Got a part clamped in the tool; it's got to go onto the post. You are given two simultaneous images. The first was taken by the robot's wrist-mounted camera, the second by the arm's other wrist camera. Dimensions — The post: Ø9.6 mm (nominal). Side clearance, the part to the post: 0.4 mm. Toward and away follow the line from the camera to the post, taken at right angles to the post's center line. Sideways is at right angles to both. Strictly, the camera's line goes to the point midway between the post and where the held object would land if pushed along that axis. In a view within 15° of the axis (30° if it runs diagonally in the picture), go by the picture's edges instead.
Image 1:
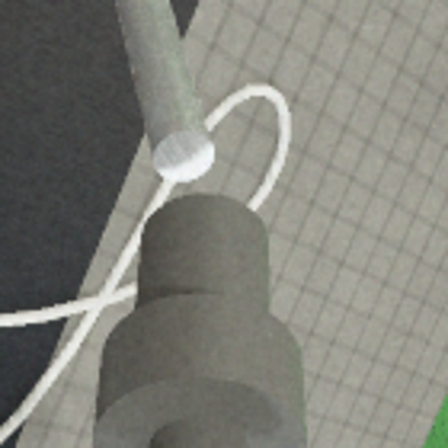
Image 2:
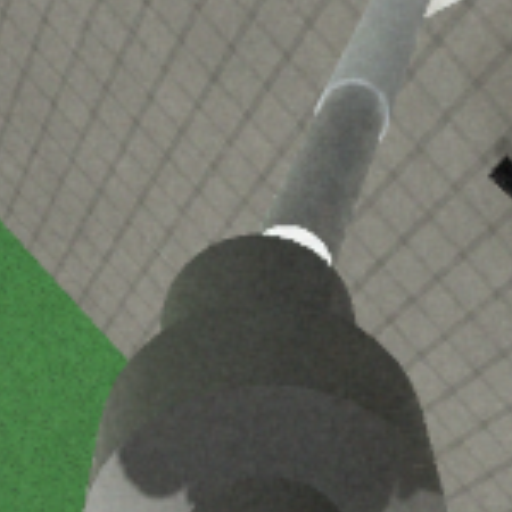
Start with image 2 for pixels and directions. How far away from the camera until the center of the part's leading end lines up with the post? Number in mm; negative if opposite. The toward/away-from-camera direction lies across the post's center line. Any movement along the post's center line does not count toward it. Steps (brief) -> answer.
Image 2: leading end at (257, 326), post at (288, 269)
Image 1: leading end at (204, 242), post at (183, 156)
Let g be the gap along the axis, d the offset away from image 2's camera, and s the offset to the right in image 2
s ≈ -0.6 mm
In image 2 it looks 6.1 mm out along the axis: 0.4 g + 0.92 d = 6.1
In image 1 it looks 12.7 mm out along the axis: 0.61 g - 0.65 d - 0.45 s = 12.7
Solving: g = 18.8 mm, d = -1.5 mm
So: +1.5
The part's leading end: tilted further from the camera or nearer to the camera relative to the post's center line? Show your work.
Leading end at (257, 326)
30 mm back along its center line: (262, 486)
If it were straight, that would be at (189, 484)
The difference has a component of 23.4 px nearer to the camera
At about 10.86 px/mm, that's 23.4 / 10.86 = 2.2 mm
Its rear end leans asin(2.2 / 30) = 4° that way, so its leading end points further from the camera
So: further
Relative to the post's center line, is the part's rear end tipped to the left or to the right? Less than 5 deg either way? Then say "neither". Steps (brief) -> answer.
Leading end at (257, 326)
30 mm back along its center line: (262, 486)
If it were straight, that would be at (189, 484)
The difference has a component of 67.8 px to the right
At about 12.92 px/mm, that's 67.8 / 12.92 = 5.2 mm
Its rear end leans asin(5.2 / 30) = 10° that way, so its leading end points to the left
So: right
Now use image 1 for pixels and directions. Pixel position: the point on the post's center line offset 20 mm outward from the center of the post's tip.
(206, 239)
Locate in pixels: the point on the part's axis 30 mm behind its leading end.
(200, 395)
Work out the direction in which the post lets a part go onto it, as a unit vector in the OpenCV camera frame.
[-0.16, -0.69, 0.70]
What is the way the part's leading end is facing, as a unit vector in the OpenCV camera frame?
[0.03, -0.70, 0.71]
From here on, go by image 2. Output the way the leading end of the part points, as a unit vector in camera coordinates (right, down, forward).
[0.00, -0.56, 0.83]
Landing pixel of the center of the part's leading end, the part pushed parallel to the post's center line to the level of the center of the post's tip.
(288, 255)
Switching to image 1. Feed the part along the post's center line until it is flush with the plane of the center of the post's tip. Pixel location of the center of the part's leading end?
(183, 164)
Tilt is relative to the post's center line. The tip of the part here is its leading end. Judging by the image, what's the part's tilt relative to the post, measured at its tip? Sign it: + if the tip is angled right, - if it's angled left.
11°
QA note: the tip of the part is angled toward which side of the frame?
Right
